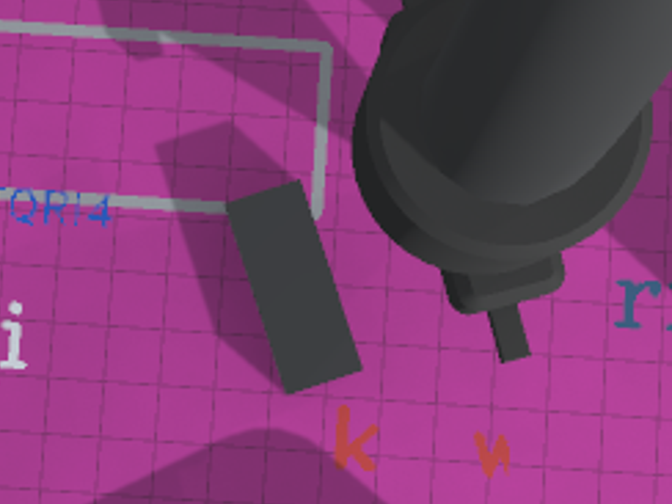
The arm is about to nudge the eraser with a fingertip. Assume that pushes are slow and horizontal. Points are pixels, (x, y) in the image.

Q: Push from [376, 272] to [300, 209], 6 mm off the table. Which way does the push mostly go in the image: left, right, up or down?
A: left

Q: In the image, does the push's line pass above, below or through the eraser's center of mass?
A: Above it

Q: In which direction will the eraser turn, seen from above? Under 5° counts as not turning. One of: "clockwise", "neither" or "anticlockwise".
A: anticlockwise
